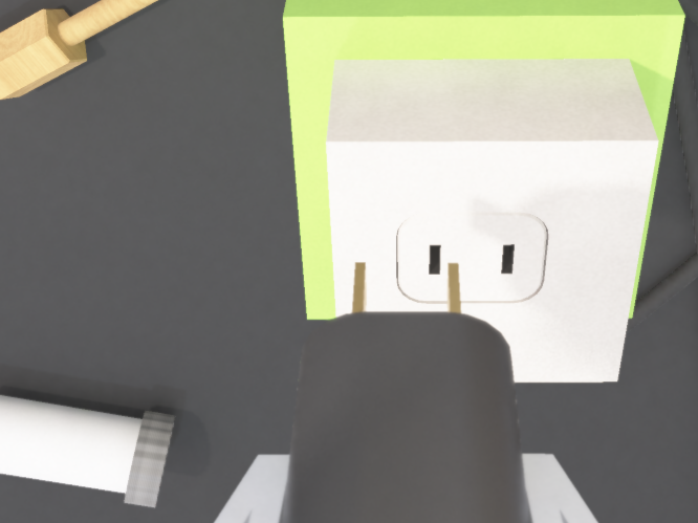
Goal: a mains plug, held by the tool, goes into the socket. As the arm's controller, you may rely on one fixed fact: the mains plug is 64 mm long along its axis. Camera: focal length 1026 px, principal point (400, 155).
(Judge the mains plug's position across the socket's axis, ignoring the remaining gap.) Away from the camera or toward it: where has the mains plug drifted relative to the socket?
Toward it

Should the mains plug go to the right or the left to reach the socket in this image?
The right

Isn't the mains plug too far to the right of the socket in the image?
No

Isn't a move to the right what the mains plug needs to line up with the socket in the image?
Yes
